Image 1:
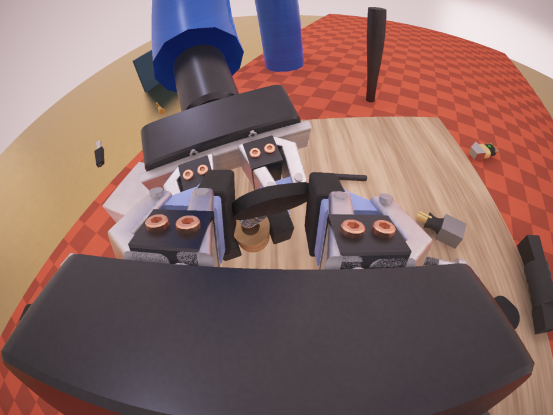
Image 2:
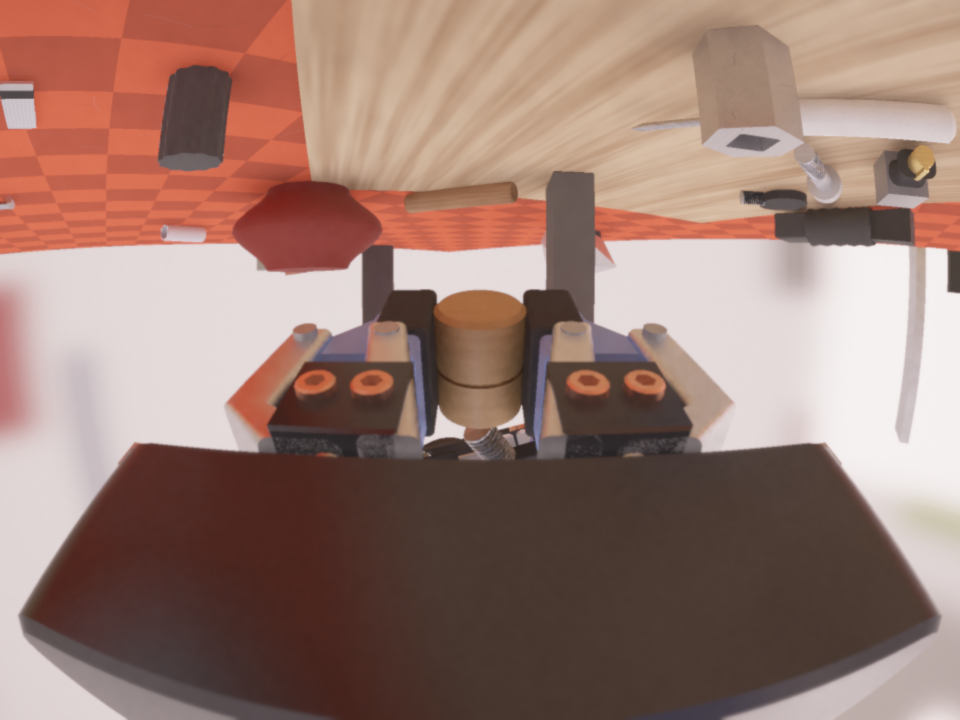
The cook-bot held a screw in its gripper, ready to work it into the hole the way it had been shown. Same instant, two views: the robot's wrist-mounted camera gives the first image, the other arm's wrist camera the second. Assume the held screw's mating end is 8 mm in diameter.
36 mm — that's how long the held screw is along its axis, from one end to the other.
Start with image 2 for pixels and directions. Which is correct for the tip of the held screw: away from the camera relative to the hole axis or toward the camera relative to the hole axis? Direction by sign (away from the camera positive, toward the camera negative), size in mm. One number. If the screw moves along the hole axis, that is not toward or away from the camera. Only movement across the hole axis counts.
-1.5
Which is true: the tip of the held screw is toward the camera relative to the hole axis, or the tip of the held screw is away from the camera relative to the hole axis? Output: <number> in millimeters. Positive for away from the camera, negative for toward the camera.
-1.5
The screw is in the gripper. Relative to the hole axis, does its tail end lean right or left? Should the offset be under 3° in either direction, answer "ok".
Right
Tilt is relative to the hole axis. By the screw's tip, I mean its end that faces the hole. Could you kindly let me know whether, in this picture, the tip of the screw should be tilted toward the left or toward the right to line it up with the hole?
The tip should be tilted toward the right.
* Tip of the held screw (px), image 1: [247, 220]
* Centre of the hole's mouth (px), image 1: [250, 226]
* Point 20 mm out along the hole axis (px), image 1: [247, 214]
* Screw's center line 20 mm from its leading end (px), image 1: [268, 205]
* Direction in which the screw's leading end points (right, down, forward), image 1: [-0.51, 0.34, 0.79]
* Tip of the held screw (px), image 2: [477, 428]
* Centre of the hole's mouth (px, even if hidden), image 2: [480, 403]
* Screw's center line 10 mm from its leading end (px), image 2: [497, 454]
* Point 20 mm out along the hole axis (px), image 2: [480, 467]
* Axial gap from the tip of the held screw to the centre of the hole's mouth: 6.2 mm
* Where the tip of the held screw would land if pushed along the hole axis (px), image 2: [476, 407]
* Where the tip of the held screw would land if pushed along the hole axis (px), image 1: [248, 223]
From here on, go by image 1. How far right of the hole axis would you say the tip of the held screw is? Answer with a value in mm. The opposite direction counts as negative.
-0.8
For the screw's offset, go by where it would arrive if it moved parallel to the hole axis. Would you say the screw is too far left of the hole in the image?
Yes
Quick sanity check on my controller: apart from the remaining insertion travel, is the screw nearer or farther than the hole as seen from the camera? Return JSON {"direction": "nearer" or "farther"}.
{"direction": "farther"}
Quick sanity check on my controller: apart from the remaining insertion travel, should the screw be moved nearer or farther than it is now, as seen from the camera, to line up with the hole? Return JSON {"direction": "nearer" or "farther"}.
{"direction": "nearer"}
